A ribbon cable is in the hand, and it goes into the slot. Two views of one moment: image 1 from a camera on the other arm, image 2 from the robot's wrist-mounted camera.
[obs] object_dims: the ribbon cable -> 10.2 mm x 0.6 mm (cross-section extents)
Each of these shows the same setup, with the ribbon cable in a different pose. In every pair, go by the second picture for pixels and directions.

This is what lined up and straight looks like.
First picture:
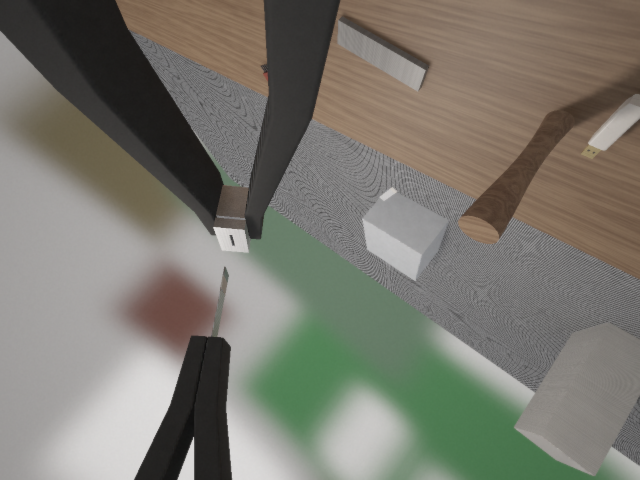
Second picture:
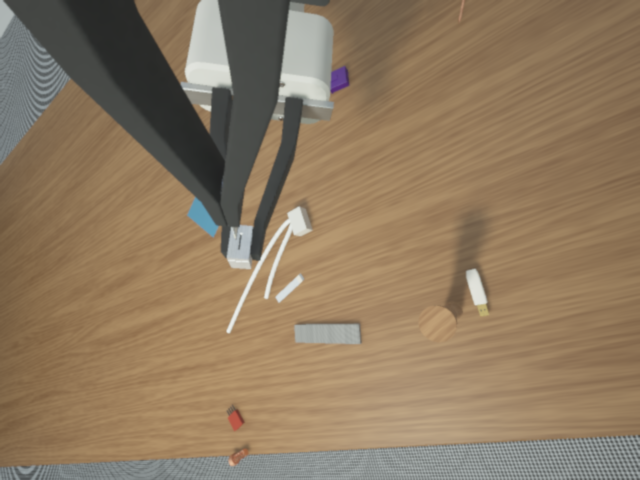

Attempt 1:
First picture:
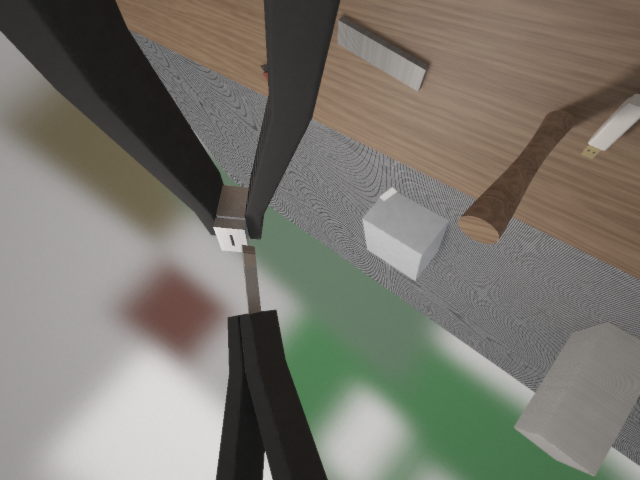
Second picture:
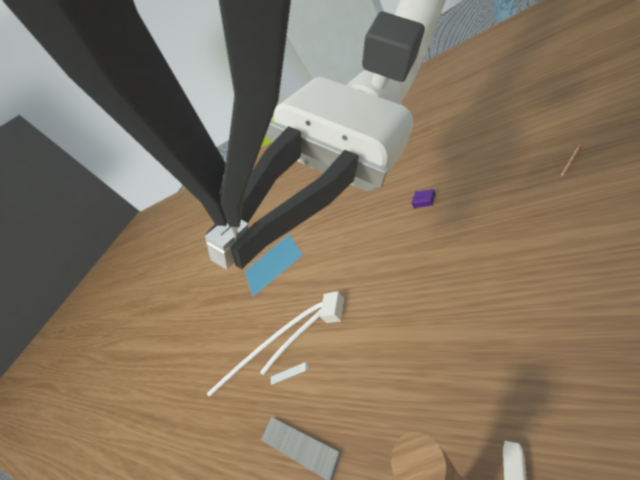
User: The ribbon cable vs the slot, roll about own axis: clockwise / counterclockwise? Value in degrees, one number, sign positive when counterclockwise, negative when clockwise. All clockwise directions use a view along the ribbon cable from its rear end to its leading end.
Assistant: 28.9

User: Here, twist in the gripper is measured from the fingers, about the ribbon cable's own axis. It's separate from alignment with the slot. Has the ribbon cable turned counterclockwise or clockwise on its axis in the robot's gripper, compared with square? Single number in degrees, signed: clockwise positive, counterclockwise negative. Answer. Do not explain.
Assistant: 1.9

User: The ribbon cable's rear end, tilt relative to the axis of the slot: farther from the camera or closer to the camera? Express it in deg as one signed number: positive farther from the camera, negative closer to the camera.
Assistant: -20.9

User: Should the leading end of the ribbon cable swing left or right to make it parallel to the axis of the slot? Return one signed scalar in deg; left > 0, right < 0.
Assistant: 4.2
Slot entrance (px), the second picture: x=227, y=229
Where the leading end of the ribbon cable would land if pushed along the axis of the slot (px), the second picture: x=237, y=234
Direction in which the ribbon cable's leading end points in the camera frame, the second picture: [-0.12, 0.32, 0.94]
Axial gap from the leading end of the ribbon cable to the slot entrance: 2.0 mm

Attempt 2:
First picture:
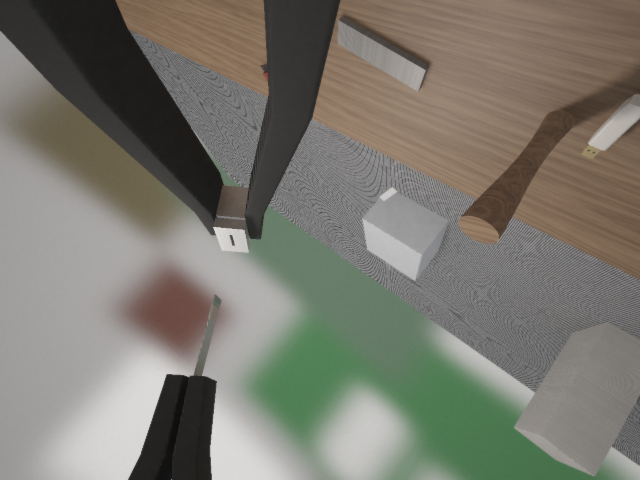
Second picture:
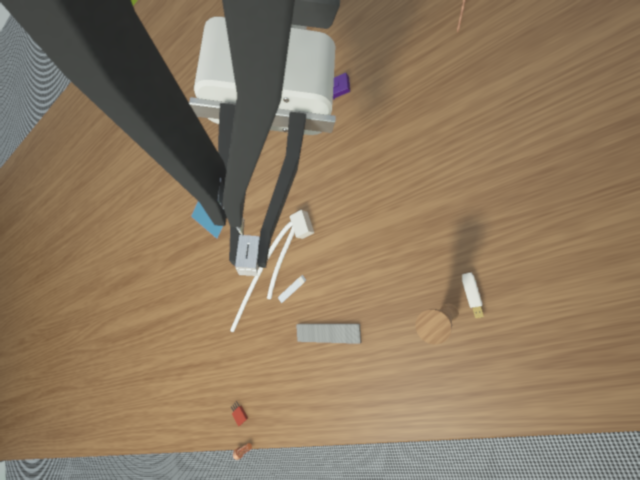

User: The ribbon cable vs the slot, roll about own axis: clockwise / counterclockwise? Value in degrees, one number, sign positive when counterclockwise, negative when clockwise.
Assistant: 2.1

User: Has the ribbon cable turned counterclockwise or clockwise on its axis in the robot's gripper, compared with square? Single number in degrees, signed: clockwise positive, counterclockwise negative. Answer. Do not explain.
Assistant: -2.3

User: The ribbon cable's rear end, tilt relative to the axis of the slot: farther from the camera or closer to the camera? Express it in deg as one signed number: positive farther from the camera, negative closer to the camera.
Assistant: -3.1

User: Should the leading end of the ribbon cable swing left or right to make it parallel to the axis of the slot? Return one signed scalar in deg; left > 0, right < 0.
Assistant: 6.1
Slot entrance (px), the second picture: x=247, y=251
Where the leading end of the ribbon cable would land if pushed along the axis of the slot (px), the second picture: x=247, y=244
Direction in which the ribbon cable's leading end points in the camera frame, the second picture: [-0.03, 0.23, 0.97]
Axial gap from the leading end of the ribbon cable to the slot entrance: 29.5 mm
